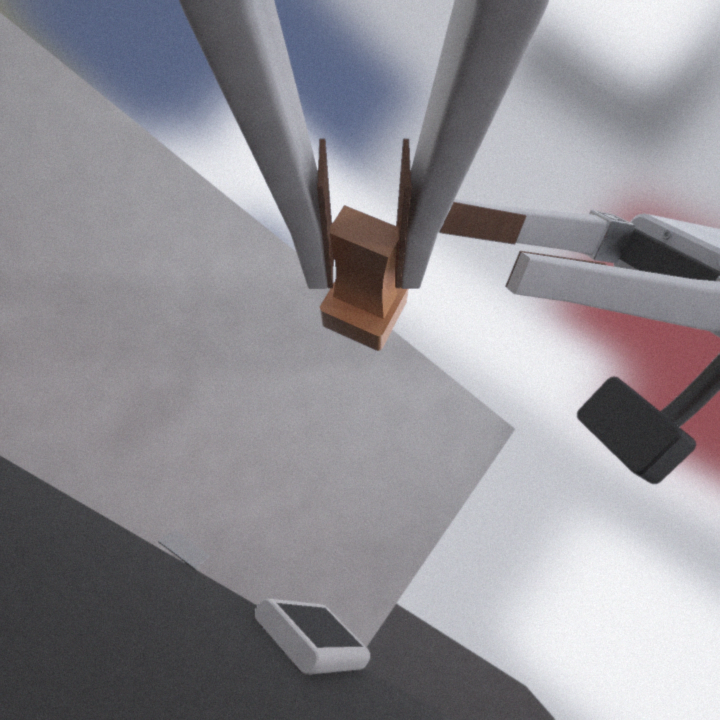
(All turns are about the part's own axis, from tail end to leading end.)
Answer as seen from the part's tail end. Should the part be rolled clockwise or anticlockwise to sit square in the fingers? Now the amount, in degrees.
26° anticlockwise

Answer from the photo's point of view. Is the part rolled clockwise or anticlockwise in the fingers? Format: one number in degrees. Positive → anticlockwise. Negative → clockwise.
-26

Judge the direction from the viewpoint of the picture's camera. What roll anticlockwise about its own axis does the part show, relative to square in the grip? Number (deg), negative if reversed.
-26
